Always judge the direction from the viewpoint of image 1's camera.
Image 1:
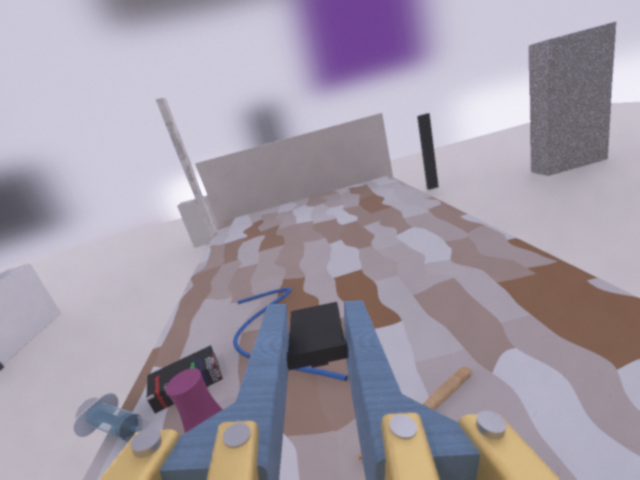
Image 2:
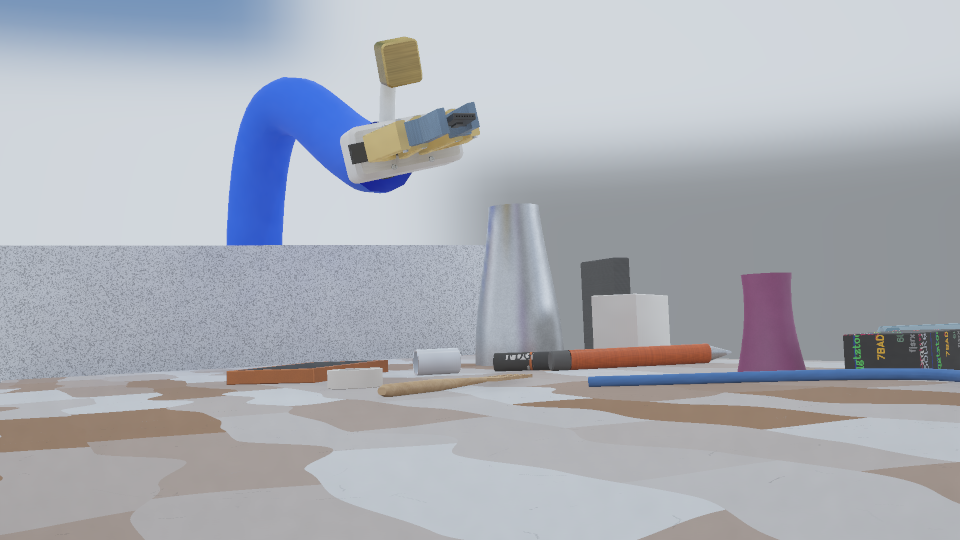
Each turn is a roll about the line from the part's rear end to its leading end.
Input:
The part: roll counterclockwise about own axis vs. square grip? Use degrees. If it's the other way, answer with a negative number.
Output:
10.7
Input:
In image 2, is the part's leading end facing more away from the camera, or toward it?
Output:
toward
